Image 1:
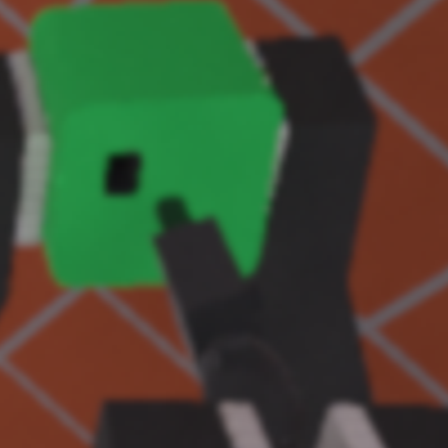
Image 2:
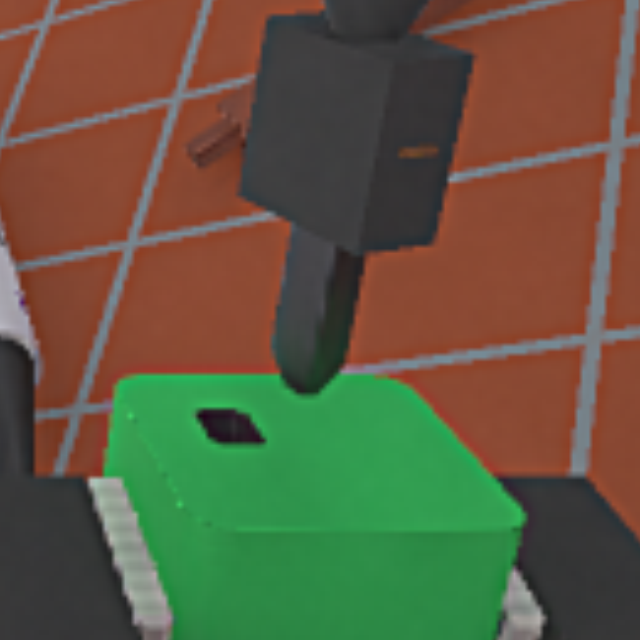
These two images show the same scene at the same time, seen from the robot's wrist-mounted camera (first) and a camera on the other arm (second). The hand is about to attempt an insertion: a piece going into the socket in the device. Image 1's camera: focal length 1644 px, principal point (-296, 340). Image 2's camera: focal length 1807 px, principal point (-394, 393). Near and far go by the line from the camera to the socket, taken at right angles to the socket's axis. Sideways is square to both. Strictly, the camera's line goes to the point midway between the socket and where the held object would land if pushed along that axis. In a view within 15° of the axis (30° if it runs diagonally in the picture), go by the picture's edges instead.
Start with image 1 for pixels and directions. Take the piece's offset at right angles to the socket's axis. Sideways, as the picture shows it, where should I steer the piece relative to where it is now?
Further left

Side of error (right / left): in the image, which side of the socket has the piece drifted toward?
Right

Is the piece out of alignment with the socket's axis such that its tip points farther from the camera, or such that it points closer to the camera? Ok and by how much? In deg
farther, 1°

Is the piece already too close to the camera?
No

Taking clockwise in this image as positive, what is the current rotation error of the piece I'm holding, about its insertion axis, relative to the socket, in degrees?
-19°

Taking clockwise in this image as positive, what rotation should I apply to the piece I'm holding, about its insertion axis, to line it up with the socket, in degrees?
+19°

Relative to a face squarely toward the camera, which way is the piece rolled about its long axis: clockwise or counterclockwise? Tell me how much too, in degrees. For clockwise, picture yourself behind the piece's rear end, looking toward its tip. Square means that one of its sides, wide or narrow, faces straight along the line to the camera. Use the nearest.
clockwise, 5°

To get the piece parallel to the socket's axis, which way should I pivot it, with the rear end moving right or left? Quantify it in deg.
0°
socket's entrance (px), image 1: (122, 174)
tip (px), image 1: (167, 204)
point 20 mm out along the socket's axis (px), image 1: (169, 295)
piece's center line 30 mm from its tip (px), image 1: (251, 402)
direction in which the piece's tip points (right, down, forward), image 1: [0.00, -0.59, 0.80]
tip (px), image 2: (301, 389)
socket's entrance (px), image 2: (229, 427)
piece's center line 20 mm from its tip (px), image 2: (357, 86)
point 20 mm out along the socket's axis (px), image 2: (279, 135)
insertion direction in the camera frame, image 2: [0.00, 0.90, 0.45]
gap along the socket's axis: 3.4 mm
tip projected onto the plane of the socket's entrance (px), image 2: (291, 437)
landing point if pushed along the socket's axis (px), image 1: (159, 185)

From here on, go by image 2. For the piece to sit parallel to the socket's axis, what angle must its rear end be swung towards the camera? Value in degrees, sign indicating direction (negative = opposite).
+1
